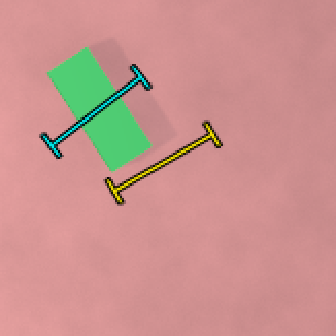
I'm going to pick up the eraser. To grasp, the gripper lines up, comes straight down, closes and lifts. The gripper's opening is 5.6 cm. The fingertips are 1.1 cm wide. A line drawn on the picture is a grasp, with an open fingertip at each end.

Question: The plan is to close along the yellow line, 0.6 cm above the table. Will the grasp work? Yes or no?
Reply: No
